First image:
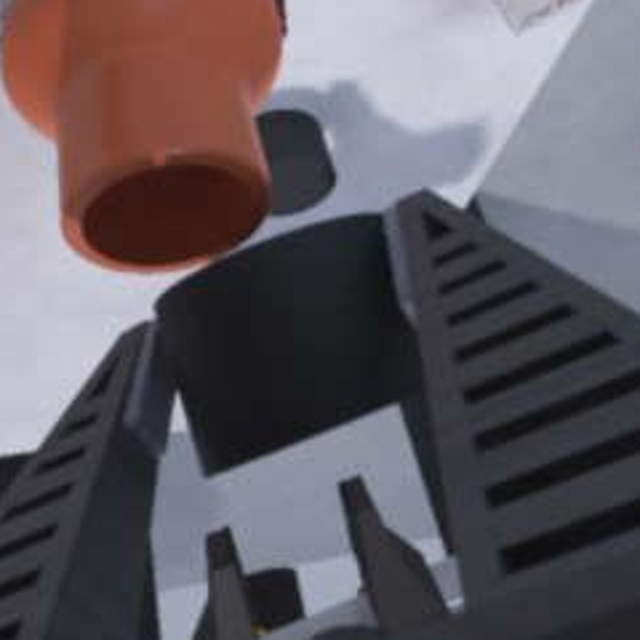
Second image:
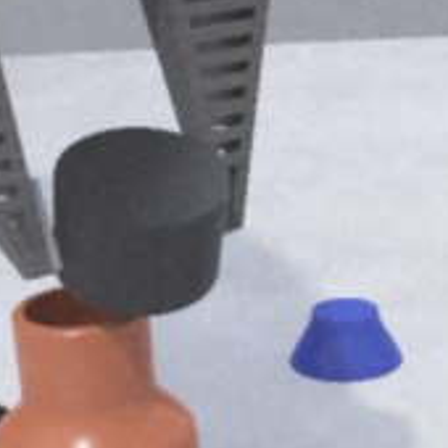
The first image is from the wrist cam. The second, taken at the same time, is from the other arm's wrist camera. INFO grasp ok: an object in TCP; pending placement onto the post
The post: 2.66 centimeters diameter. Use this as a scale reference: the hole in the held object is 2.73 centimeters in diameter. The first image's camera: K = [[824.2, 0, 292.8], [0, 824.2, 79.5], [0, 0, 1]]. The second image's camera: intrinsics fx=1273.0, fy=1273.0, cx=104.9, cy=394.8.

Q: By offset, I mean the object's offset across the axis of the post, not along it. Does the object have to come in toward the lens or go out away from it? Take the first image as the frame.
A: in

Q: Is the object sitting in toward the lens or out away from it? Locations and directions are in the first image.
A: out

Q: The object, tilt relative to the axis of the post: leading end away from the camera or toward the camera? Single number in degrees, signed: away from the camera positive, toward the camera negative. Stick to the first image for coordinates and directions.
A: -19.3

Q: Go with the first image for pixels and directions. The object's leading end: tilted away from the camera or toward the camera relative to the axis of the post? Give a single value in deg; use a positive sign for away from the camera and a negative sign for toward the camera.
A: -19.3

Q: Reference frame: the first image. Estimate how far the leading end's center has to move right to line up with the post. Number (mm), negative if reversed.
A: -12

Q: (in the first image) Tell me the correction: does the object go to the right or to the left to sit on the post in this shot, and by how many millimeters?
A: To the left, 12 millimeters

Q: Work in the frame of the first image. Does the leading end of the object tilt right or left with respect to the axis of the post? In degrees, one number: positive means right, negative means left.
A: -7.3

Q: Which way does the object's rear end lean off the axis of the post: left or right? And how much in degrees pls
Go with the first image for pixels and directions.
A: Right, 7.3°

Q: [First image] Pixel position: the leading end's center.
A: (274, 263)

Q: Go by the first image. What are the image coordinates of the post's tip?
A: (170, 218)

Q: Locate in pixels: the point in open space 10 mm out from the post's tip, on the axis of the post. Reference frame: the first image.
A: (180, 289)

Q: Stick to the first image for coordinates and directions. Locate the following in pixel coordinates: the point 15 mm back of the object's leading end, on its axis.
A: (318, 385)

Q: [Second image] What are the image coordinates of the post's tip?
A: (79, 306)

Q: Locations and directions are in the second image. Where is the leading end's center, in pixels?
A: (136, 263)

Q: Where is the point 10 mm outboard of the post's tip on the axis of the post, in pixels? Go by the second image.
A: (73, 256)

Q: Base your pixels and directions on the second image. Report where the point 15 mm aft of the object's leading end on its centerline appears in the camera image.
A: (140, 196)

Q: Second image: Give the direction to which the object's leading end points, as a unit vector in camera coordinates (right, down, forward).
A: [-0.03, 0.72, 0.70]

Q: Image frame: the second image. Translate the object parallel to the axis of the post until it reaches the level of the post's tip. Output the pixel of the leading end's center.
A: (140, 305)

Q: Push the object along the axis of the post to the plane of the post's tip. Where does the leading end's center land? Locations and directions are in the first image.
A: (261, 208)
